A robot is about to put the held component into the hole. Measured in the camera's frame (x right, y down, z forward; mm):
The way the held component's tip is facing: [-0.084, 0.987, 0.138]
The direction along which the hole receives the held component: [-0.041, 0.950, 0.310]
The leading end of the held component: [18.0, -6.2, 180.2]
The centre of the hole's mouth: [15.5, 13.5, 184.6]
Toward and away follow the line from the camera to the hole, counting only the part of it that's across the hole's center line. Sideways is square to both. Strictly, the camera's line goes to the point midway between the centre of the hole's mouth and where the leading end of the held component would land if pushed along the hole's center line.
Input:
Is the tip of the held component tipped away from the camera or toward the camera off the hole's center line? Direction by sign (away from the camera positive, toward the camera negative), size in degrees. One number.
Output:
-10
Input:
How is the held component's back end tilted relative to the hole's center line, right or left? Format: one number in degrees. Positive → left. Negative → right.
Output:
-1
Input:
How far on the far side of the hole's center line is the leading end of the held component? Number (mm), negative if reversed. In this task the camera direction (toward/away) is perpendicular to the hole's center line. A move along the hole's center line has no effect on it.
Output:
2.1
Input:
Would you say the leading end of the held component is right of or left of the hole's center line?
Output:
right
